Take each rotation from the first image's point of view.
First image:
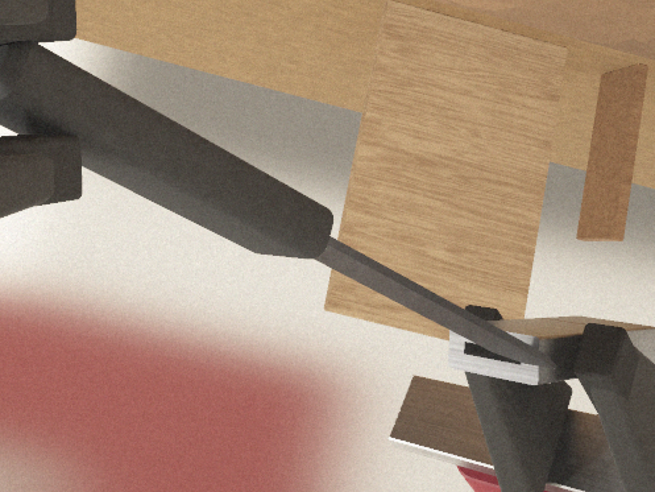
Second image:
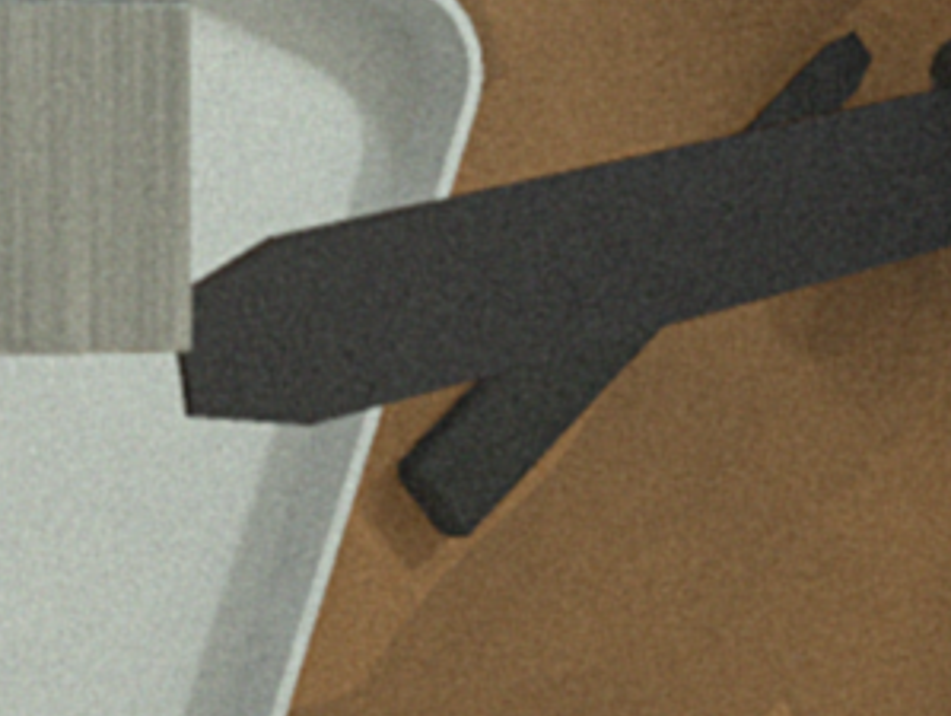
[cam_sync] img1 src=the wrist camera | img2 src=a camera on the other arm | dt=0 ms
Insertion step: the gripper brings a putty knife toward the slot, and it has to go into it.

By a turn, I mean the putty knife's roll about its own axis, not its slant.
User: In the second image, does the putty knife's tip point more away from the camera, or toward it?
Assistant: toward
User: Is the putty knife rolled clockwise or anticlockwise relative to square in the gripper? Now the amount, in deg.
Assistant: anticlockwise, 4°
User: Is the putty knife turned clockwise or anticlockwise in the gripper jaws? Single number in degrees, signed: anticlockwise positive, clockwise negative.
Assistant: 4
